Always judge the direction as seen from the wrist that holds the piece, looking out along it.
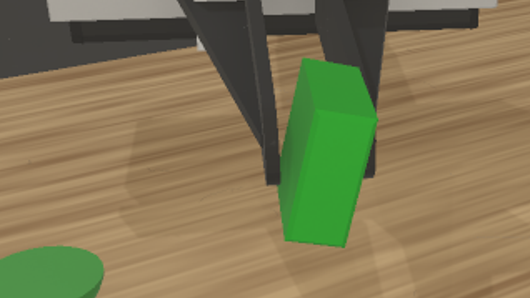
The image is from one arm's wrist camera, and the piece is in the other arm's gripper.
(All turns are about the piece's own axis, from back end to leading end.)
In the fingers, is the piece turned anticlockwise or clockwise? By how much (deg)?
anticlockwise, 14 degrees

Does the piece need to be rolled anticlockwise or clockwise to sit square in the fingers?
clockwise
